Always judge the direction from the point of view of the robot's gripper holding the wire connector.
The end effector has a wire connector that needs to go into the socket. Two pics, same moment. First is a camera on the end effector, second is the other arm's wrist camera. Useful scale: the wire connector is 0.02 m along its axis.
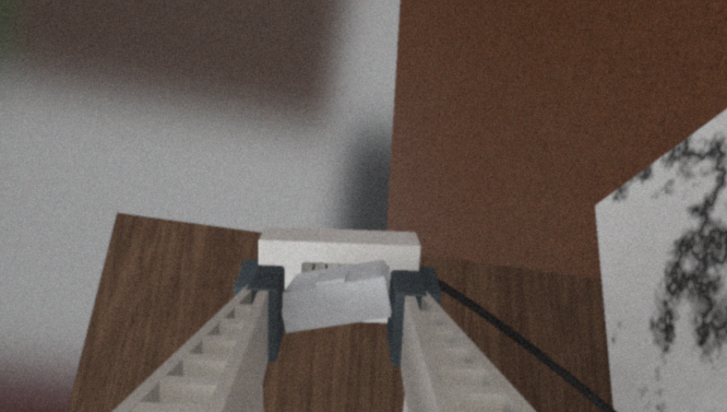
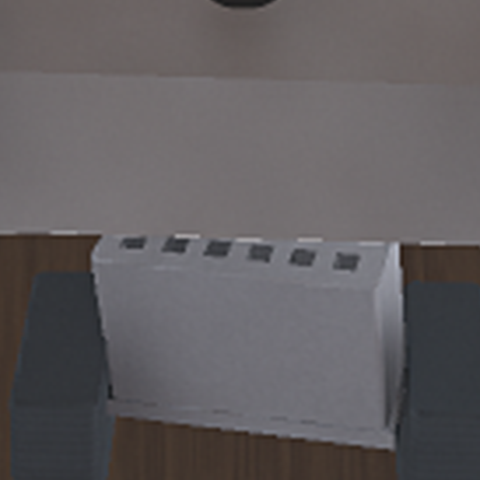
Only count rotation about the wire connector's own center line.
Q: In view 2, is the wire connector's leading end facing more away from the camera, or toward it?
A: Toward

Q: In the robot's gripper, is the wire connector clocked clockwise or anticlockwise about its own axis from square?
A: Anticlockwise
